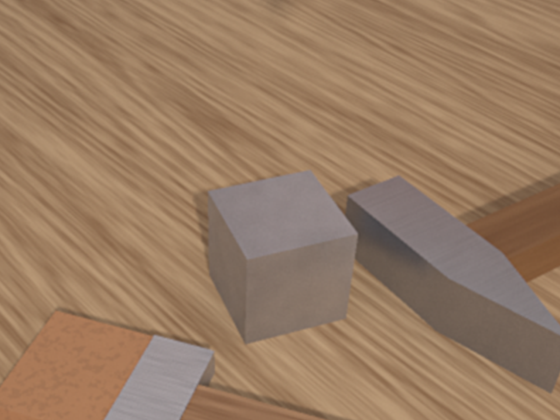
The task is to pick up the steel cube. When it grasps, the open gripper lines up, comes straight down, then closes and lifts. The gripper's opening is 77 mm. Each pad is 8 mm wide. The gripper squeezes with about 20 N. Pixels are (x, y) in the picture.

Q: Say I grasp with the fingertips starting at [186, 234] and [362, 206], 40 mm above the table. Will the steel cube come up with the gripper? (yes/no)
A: yes
